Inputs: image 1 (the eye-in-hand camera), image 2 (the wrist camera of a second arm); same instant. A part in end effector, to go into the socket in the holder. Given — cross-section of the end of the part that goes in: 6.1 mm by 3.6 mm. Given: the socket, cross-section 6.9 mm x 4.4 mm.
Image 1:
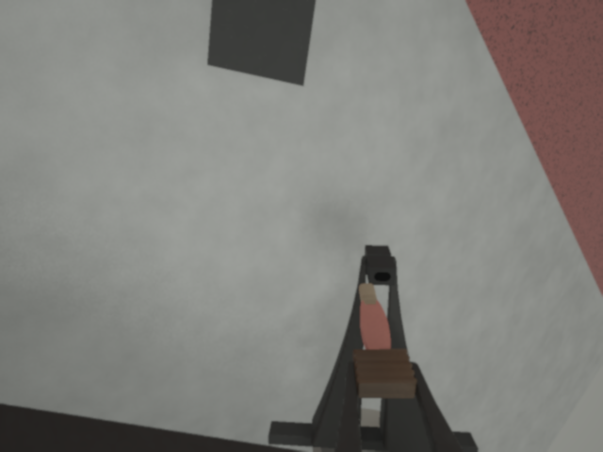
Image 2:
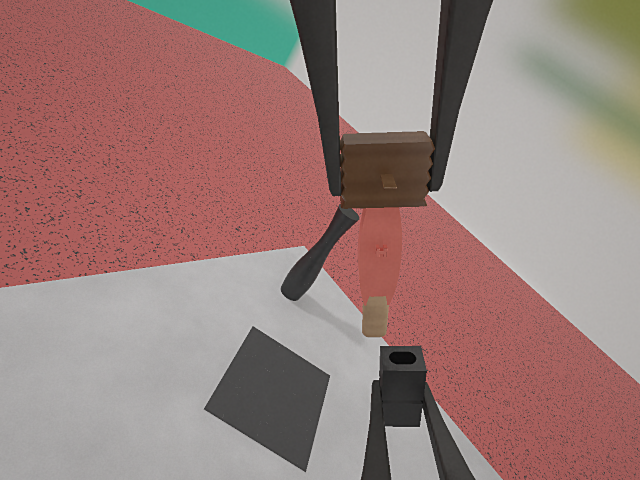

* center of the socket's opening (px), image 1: (382, 276)
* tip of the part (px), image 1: (366, 287)
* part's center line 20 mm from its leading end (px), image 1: (372, 320)
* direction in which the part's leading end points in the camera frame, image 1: [0.05, -0.42, 0.91]
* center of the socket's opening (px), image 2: (402, 357)
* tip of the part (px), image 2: (374, 332)
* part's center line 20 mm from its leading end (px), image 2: (378, 268)
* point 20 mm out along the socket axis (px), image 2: (407, 296)
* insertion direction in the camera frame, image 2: [0.05, 0.86, 0.51]
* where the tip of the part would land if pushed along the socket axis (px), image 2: (373, 357)
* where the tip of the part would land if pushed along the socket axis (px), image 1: (364, 276)
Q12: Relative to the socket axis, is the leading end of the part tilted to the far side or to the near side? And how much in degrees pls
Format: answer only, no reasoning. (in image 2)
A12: 3° to the far side
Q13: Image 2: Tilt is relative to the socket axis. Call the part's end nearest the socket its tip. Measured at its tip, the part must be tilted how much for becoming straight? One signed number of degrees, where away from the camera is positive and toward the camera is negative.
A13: -3°
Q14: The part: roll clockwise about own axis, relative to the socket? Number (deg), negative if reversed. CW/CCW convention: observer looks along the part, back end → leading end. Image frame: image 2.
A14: -2
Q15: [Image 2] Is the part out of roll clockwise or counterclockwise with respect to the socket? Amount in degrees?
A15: 2° counterclockwise
